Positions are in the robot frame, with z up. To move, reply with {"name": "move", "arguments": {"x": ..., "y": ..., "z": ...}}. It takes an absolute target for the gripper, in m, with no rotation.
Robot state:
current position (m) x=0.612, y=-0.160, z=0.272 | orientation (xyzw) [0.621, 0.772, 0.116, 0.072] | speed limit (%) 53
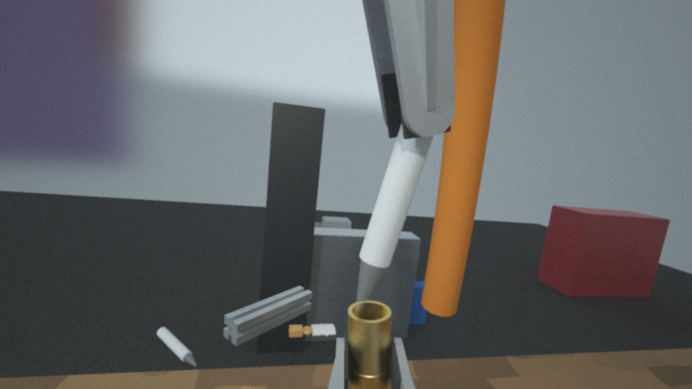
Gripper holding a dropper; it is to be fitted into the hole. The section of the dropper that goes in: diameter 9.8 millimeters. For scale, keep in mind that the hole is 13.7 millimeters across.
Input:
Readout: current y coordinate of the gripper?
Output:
-0.160
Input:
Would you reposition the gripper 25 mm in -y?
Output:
{"name": "move", "arguments": {"x": 0.612, "y": -0.185, "z": 0.272}}
